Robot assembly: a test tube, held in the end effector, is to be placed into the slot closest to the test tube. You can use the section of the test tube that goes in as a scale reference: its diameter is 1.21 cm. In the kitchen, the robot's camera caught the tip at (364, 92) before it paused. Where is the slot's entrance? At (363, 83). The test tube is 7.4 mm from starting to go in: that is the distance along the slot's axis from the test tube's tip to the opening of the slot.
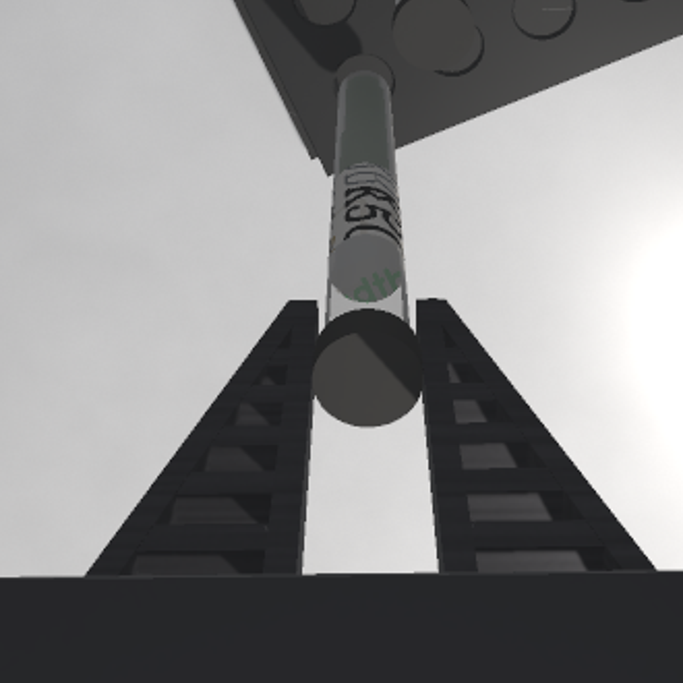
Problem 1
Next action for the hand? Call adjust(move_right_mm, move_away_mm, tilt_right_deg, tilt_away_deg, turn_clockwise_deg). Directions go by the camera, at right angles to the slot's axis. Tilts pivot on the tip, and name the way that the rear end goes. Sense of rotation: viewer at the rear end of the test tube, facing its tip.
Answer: adjust(-0.1, 0.3, 0, 0, 0)
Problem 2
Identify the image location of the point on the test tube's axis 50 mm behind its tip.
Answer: (365, 190)
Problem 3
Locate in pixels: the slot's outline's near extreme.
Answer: (363, 55)
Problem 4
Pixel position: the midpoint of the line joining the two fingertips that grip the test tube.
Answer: (367, 314)
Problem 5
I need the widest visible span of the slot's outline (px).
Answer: 58 px
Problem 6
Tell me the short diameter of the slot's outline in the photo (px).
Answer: 55 px
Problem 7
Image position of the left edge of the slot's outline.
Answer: (334, 83)
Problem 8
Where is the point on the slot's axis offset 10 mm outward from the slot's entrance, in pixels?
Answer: (363, 98)
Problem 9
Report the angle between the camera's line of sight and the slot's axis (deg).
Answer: 21°
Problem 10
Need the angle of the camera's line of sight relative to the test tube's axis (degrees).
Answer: 21°
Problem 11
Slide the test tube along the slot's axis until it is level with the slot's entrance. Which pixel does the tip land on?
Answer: (364, 82)
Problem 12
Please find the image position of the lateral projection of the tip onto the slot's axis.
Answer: (363, 94)
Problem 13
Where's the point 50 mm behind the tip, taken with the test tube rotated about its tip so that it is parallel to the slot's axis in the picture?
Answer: (365, 190)
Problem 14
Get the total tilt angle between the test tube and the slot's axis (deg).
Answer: 0°
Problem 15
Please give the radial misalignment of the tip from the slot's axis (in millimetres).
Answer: 0 mm
